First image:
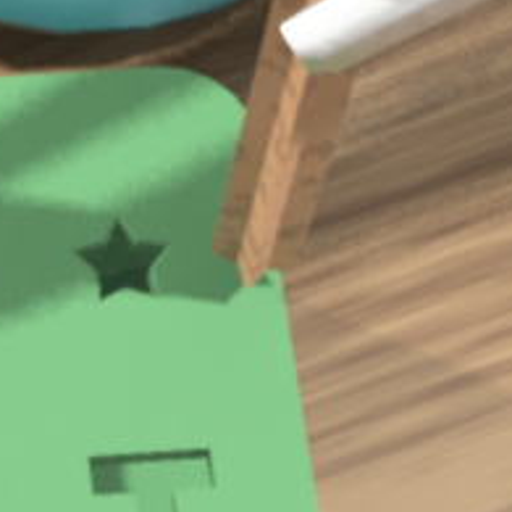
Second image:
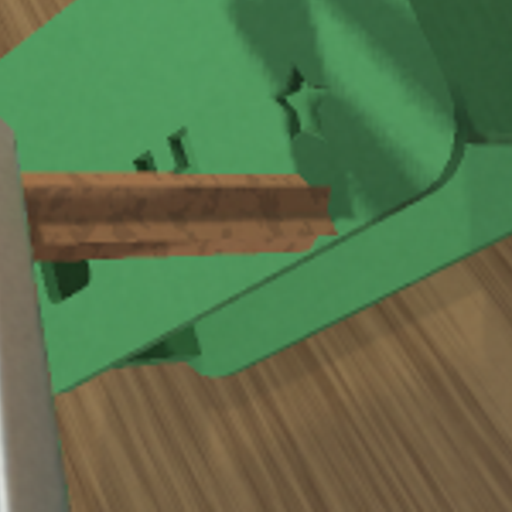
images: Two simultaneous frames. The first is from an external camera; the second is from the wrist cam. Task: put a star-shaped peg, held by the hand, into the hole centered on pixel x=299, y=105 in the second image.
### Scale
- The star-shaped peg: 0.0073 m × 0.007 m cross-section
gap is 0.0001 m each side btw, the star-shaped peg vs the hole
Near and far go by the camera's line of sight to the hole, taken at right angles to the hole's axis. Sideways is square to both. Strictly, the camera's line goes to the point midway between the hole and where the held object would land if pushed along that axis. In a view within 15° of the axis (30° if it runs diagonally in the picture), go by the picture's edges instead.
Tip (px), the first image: (254, 250)
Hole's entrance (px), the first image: (123, 261)
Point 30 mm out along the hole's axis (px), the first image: (156, 92)
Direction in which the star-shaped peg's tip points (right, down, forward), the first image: [0.00, 0.48, 0.88]
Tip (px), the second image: (312, 211)
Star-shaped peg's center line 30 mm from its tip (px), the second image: (106, 215)
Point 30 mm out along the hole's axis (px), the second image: (104, 96)
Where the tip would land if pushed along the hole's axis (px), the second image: (332, 211)
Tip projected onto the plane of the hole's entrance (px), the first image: (250, 266)
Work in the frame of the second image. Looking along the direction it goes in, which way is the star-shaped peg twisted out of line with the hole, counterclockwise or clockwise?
It's twisted 17.4° counterclockwise out of line.
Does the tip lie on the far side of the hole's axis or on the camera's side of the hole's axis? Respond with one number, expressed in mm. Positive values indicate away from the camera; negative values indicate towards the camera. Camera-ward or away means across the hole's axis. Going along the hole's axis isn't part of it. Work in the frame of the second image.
-3.0
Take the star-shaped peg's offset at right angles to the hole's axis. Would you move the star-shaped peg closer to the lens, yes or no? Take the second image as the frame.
No
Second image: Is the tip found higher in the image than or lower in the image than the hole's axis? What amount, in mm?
Lower, 10.5 mm
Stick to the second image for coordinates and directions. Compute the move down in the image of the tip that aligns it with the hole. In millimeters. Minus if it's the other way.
-10.5
